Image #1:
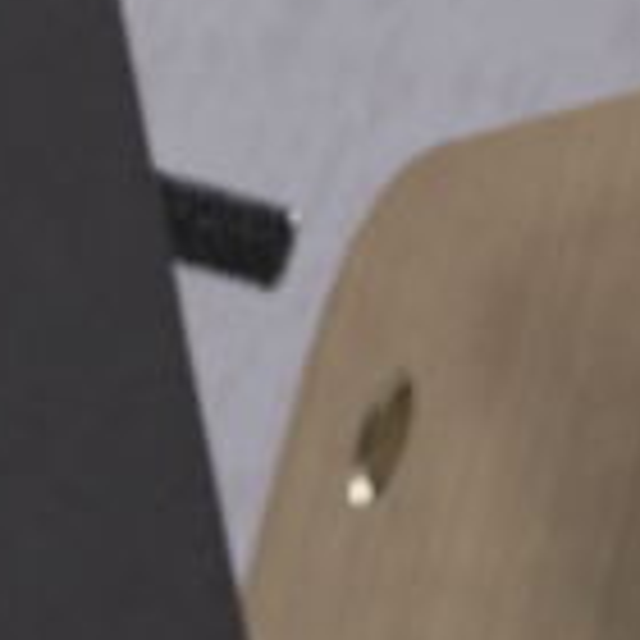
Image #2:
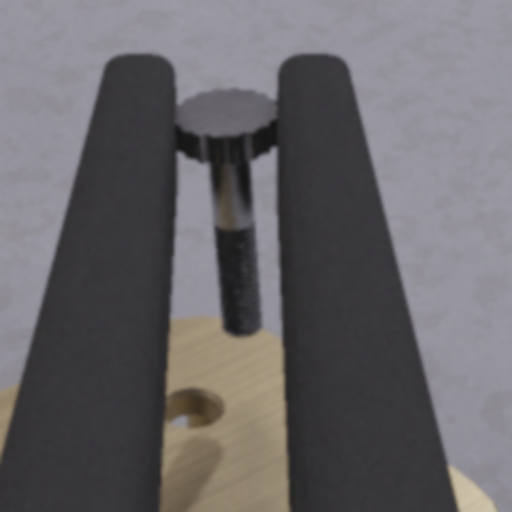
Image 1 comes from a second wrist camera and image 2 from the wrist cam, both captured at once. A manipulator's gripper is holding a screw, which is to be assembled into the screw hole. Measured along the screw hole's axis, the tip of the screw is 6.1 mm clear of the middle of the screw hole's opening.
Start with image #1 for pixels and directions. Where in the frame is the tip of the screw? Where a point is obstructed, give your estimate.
(284, 251)
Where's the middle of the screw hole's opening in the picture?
(382, 437)
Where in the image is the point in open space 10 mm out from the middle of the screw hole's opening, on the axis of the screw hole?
(163, 363)
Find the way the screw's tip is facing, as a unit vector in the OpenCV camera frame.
[0.95, 0.29, 0.10]
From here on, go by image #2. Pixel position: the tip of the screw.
(242, 327)
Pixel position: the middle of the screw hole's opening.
(192, 407)
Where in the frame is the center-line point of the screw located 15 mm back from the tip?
(231, 186)
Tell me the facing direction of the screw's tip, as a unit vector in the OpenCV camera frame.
[0.07, 0.92, 0.39]
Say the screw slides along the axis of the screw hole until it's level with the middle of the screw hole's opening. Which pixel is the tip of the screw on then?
(242, 380)
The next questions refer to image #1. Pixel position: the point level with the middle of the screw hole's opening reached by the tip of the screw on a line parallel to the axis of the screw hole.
(416, 297)
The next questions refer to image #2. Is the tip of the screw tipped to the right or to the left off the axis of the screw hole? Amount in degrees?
4 degrees right
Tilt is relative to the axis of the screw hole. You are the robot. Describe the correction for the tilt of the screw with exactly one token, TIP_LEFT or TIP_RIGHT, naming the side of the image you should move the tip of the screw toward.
TIP_LEFT
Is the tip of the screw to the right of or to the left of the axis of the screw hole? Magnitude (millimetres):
4.7 mm right
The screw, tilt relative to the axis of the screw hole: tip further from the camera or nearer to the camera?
nearer
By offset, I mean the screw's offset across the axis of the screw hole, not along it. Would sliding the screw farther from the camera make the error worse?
Yes
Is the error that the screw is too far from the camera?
Yes
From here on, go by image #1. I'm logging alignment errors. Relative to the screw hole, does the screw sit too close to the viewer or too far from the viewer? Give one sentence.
It sits too far from the viewer.
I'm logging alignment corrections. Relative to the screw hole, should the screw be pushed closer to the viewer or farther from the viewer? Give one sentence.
It should be pushed closer to the viewer.
